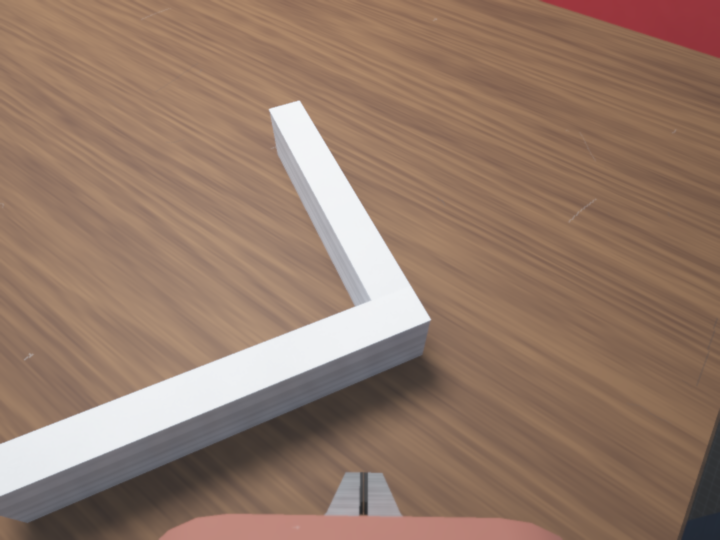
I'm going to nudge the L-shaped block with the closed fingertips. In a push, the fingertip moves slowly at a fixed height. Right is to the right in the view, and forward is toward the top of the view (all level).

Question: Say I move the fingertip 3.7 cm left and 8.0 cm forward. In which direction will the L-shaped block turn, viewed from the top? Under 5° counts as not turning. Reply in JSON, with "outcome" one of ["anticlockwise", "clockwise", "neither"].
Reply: {"outcome": "neither"}

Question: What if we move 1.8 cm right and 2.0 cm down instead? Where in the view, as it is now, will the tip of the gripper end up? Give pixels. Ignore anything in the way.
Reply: (413, 490)

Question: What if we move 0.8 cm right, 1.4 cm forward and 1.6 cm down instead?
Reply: (383, 448)

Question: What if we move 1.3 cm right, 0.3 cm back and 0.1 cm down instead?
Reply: (401, 488)
